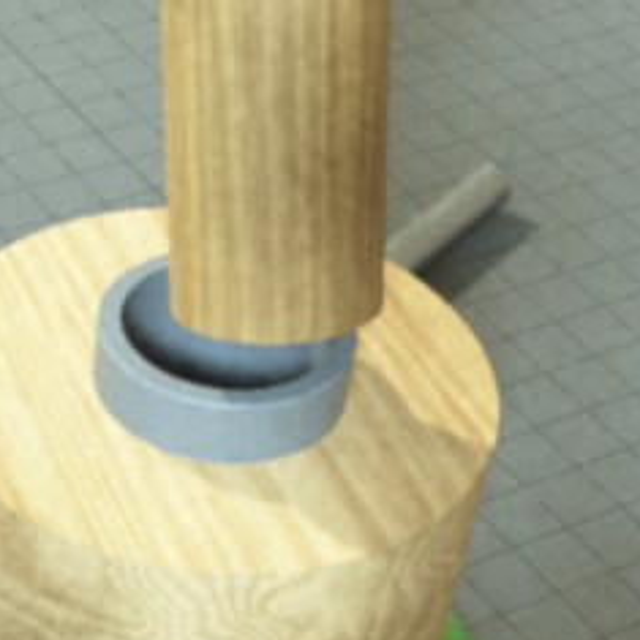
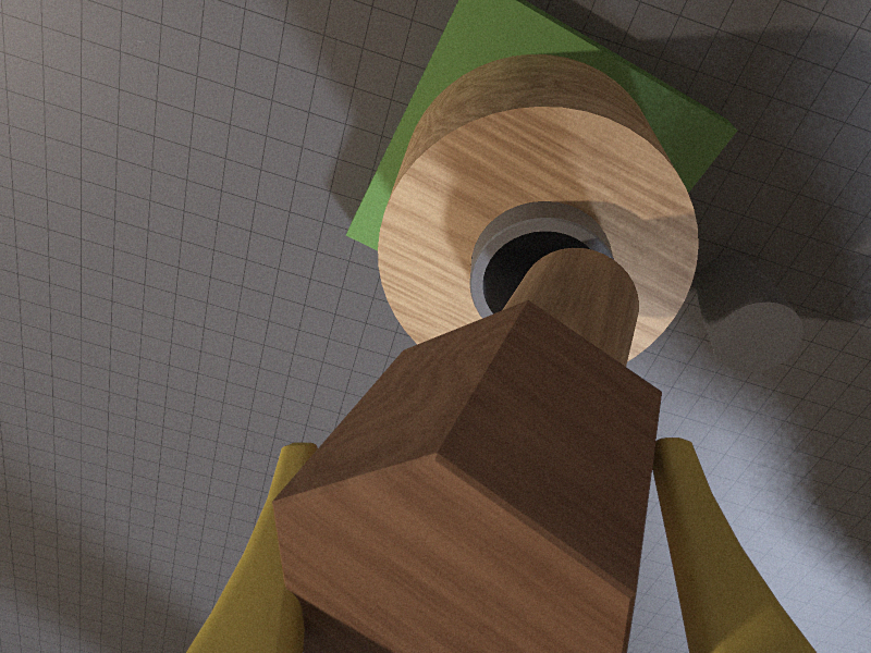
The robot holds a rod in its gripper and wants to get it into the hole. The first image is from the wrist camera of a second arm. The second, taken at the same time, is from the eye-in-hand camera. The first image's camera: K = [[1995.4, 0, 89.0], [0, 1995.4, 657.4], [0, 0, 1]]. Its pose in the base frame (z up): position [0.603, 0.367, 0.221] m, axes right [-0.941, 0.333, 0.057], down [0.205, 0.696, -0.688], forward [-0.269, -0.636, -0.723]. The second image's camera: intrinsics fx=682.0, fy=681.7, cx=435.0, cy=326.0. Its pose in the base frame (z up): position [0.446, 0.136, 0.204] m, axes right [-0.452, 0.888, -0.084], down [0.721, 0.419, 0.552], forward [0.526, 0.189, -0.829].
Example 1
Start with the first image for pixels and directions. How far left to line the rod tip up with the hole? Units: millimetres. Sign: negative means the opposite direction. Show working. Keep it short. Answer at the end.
Tip at [276, 304], hole at [227, 322]
Gap along the axis ≈ 7.0 mm
Pushed straight in, it lands at [269, 349]
Its miss has a component of 45.5 px right
Scale that way ≈ 7.97 px/mm
Offset = 45.5 / 7.97 = 5.7 mm
Final answer: +5.7
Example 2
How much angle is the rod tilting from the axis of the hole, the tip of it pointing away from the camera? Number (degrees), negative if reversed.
-15
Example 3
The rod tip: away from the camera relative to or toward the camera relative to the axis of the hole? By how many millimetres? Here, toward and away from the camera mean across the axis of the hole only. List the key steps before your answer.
The first image: tip at [276, 304], hole at [227, 322]
The second image: tip at [577, 304], hole at [542, 285]
Let g be the gap along the axis, d the offset away from the first image's camera, and s the offset to the right in the first image
s ≈ 5.7 mm
In the first image it looks 2.9 mm out along the axis: 0.8 g + 0.59 d - 0.01 s = 2.9
In the second image it looks 4.8 mm out along the axis: 0.5 g - 0.78 d - 0.38 s = 4.8
Solving: g = 7.0 mm, d = -4.5 mm
Final answer: toward, 4.5 mm
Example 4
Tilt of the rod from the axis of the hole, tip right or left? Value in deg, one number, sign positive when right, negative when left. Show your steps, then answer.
Tip at [276, 304]
30 mm back along its center line: [275, 55]
If it were straight, that would be at [310, 84]
The difference has a component of 38.1 px left
At about 8.87 px/mm, that's 38.1 / 8.87 = 4.3 mm
Its rear end leans asin(4.3 / 30) = 8° that way, so its tip points right
Final answer: +8
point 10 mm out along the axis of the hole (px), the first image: [236, 256]
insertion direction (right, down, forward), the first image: [-0.06, 0.69, 0.72]
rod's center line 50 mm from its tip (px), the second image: [523, 427]
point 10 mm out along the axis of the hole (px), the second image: [544, 309]
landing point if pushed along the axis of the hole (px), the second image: [574, 288]
